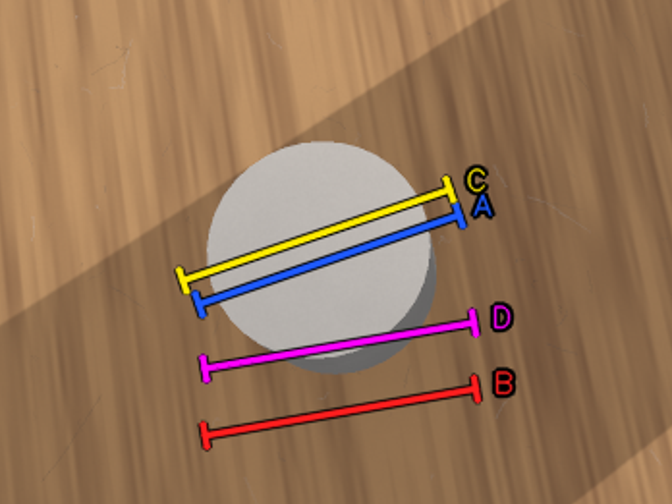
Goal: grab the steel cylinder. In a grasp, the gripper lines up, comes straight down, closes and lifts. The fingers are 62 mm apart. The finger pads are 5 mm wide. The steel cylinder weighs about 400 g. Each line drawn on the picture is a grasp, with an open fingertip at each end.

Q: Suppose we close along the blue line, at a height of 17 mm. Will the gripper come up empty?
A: No.
